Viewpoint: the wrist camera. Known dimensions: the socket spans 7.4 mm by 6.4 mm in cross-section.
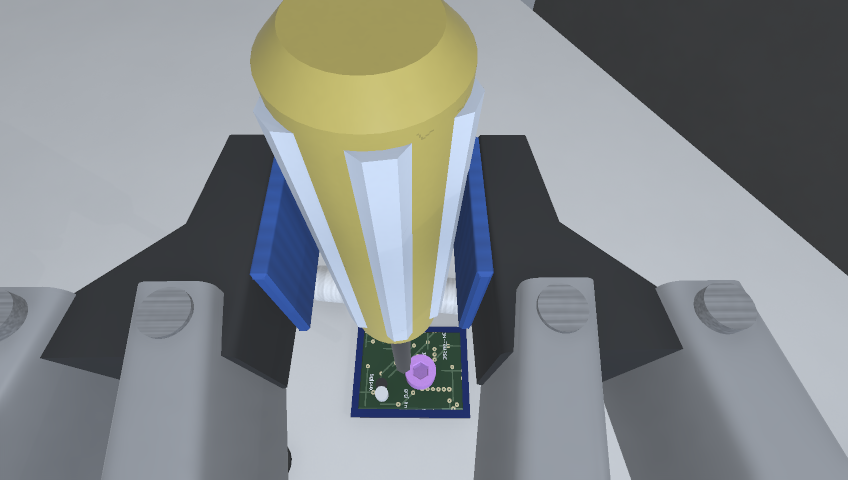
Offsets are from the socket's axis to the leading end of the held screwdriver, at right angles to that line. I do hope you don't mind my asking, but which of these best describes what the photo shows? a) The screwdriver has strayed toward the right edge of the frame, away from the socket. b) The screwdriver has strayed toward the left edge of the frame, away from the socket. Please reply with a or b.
b
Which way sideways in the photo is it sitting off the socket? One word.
left
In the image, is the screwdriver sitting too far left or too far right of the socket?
Left
